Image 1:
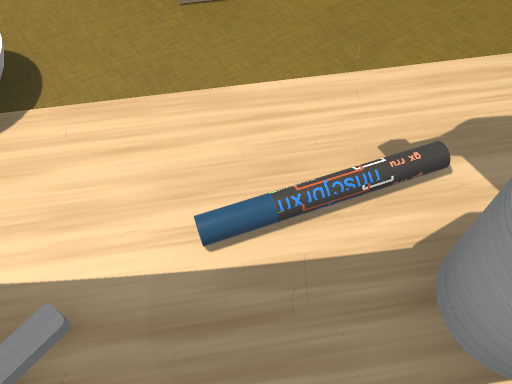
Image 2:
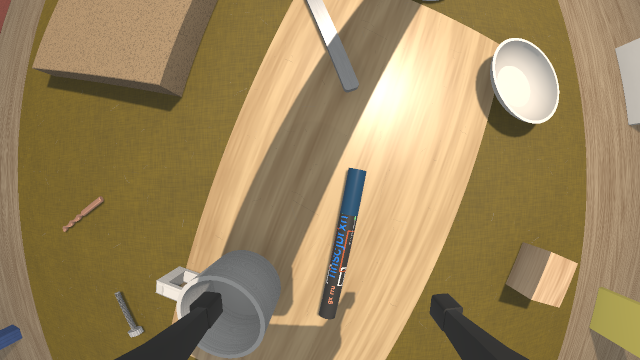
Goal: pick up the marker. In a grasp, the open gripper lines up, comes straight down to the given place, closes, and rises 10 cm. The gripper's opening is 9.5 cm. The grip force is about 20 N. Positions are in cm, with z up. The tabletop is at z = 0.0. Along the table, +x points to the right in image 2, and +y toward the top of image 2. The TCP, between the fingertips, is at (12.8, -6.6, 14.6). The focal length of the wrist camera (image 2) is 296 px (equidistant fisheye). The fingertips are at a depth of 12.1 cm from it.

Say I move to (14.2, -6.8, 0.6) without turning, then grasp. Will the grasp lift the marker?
Yes

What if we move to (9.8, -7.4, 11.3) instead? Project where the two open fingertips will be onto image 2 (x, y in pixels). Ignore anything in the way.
(194, 287) and (358, 296)

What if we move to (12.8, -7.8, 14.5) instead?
(225, 325) and (426, 326)

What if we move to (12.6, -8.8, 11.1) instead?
(242, 312) and (404, 314)

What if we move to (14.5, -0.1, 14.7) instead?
(250, 159) and (472, 161)
